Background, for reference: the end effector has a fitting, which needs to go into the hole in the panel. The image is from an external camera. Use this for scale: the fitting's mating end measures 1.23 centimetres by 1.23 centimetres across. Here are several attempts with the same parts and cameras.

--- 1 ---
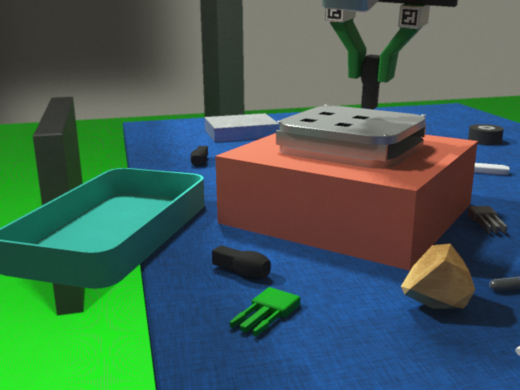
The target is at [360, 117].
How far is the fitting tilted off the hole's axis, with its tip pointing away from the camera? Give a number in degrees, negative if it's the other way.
6
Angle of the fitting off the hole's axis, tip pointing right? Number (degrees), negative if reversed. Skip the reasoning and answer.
-2
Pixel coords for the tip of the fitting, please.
[369, 107]
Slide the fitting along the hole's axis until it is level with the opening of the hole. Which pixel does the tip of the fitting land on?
[368, 118]

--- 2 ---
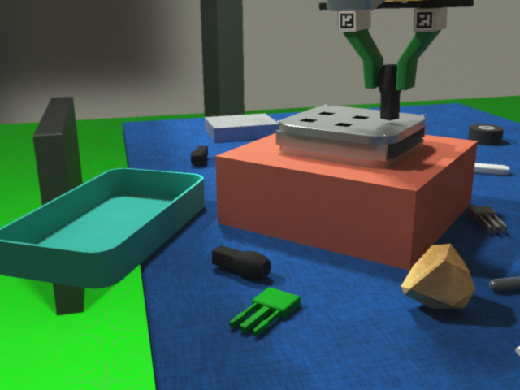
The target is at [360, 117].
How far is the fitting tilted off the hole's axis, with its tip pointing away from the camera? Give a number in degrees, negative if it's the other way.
1
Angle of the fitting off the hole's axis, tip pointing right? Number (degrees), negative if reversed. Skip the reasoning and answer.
2
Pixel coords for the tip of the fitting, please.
[389, 118]
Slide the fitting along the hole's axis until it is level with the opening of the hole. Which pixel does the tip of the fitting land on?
[389, 123]

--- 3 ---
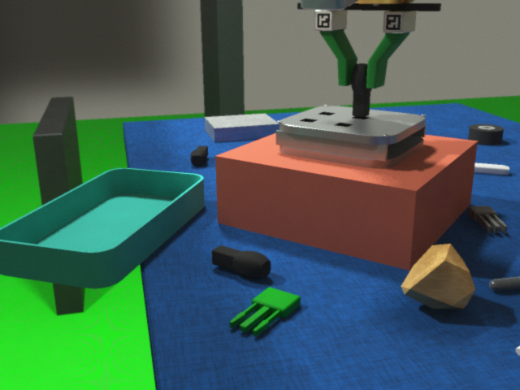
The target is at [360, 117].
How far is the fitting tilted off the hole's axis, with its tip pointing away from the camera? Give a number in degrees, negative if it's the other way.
0
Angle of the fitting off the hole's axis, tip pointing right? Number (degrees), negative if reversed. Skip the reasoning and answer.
0
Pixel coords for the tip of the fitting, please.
[360, 115]
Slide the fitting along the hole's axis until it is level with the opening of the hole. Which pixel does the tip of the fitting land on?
[360, 117]
